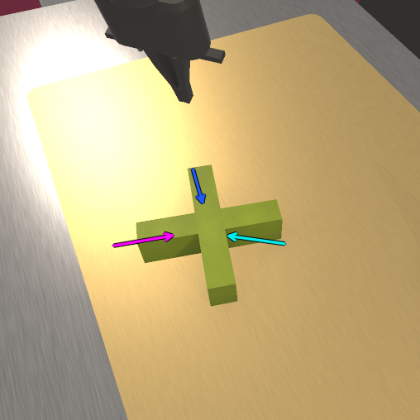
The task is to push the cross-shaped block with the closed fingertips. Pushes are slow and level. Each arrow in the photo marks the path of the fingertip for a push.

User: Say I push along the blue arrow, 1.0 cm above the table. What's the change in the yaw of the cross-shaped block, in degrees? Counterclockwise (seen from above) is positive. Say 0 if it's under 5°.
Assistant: 0
